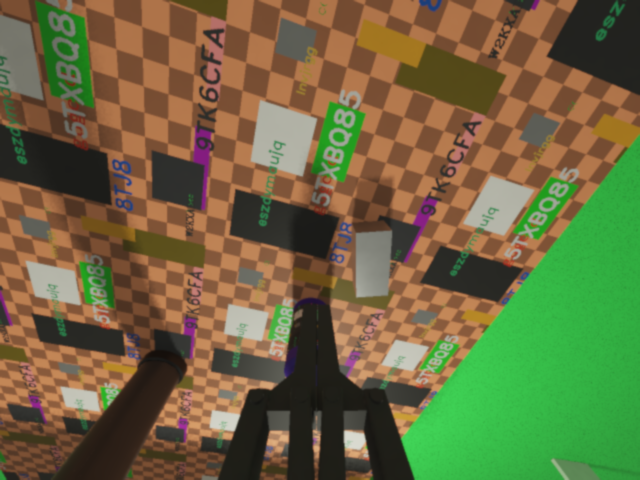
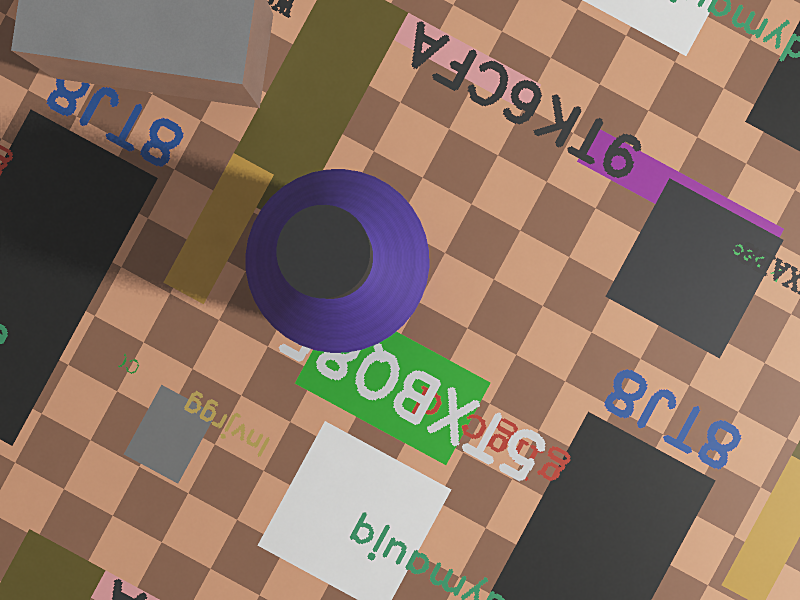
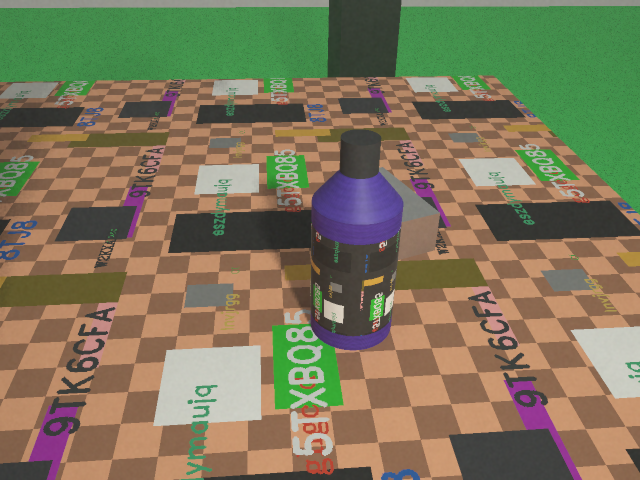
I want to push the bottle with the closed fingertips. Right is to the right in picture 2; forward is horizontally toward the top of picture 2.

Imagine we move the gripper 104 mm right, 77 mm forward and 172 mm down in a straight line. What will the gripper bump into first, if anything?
Nothing
